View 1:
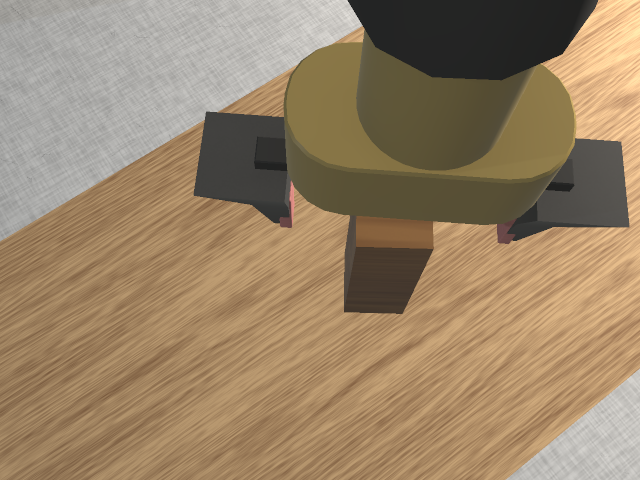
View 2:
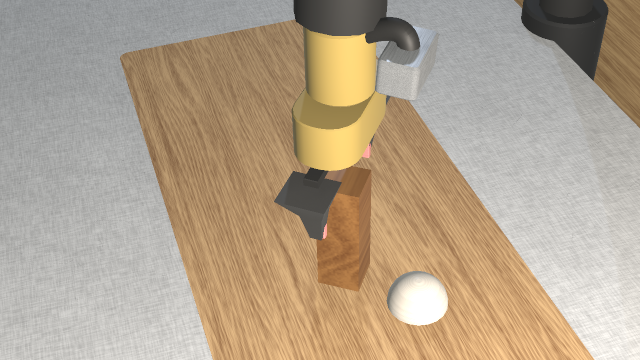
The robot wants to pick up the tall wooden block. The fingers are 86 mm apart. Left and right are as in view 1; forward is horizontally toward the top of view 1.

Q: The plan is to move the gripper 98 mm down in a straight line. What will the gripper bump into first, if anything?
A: The tall wooden block
